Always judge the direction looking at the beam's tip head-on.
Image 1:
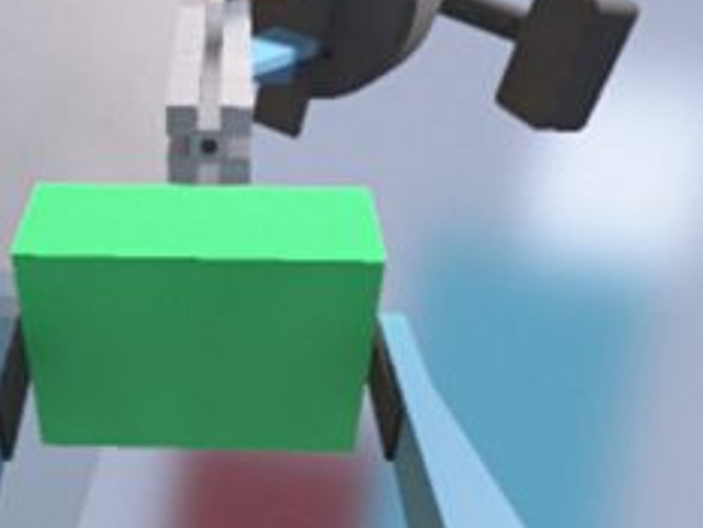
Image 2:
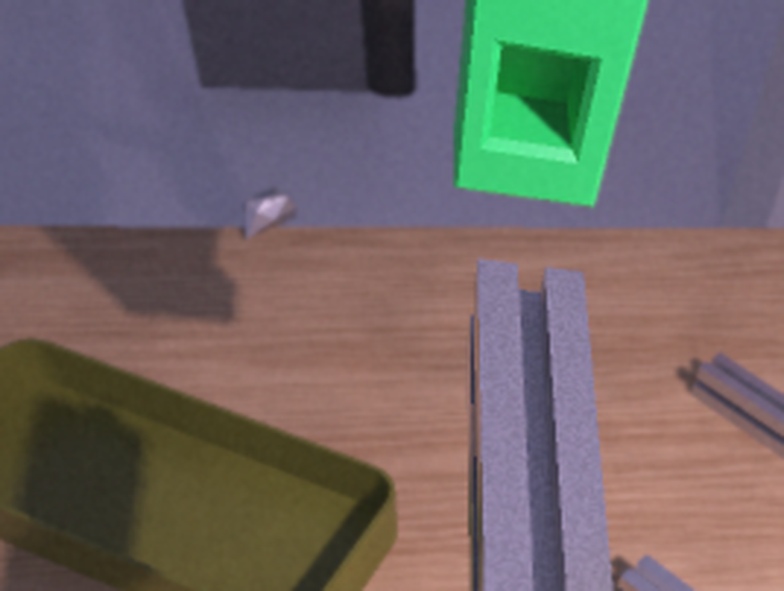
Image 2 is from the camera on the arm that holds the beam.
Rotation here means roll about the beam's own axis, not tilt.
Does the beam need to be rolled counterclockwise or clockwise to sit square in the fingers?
Clockwise

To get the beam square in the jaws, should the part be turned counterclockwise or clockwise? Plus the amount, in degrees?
Clockwise, 11°

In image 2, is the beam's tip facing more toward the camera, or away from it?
Away
